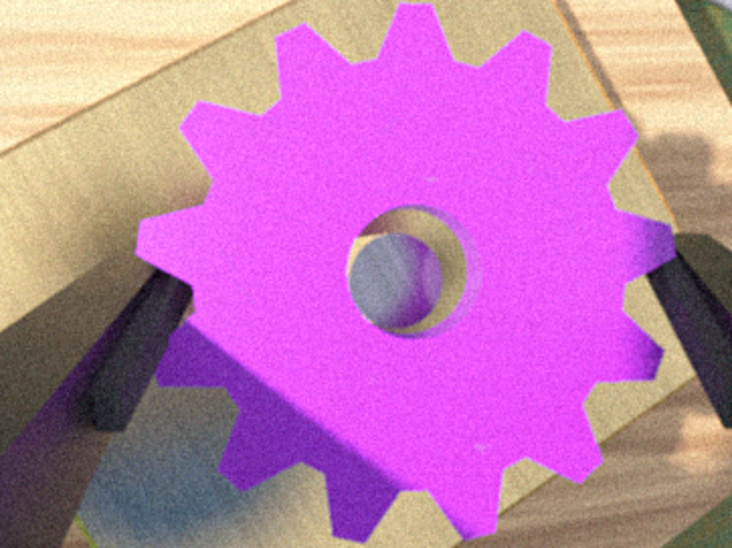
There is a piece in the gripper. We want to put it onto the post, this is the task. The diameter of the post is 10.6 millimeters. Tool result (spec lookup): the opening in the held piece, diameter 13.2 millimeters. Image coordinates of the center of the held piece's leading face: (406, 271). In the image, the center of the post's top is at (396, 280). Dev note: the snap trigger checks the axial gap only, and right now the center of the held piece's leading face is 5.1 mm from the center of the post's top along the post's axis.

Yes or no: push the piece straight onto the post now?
No. Swing the piece's tail end 7° right, pivoting on its leading end. Move the piece 1.1 mm down in the image. Then slide it straight on.
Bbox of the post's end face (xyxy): [349, 233, 442, 328]
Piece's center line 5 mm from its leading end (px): (410, 271)
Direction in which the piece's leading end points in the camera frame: [-0.13, 0.05, 0.99]
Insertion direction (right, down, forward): [-0.25, 0.04, 0.97]
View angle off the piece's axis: 6°
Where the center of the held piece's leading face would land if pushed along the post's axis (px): (395, 270)
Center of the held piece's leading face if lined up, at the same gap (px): (406, 281)
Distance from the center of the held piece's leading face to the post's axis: 1.1 mm
